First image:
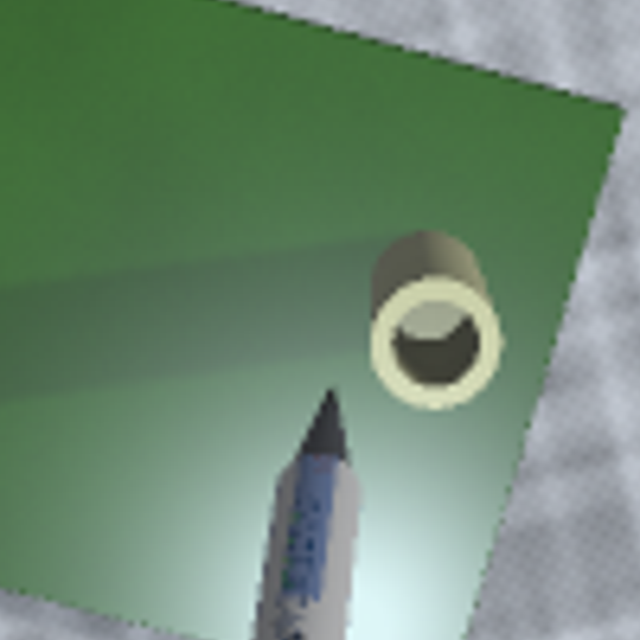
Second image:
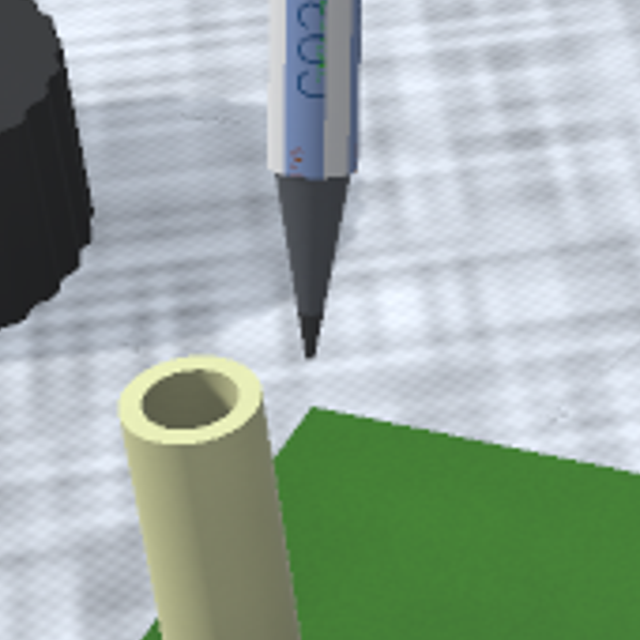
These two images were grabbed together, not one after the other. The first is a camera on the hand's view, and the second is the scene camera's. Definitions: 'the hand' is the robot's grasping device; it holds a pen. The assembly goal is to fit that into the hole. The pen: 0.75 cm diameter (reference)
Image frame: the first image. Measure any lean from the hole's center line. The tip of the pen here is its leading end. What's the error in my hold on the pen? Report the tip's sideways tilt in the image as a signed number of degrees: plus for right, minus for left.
3°
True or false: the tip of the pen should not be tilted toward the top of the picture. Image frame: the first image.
True
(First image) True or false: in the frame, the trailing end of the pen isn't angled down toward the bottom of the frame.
False
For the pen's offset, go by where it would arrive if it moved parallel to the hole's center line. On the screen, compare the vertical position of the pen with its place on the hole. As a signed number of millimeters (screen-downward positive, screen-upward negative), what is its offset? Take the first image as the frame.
+4 mm
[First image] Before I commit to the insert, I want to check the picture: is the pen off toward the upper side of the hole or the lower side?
It's off toward the lower side in the picture.
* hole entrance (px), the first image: (435, 344)
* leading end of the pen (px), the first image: (331, 391)
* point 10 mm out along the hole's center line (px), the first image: (438, 362)
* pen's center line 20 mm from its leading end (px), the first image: (315, 512)
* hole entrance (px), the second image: (190, 399)
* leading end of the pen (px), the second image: (310, 358)
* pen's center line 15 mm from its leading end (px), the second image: (312, 186)
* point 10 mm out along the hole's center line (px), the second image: (173, 303)
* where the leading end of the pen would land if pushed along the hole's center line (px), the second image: (311, 371)
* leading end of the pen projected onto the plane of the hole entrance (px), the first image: (332, 388)
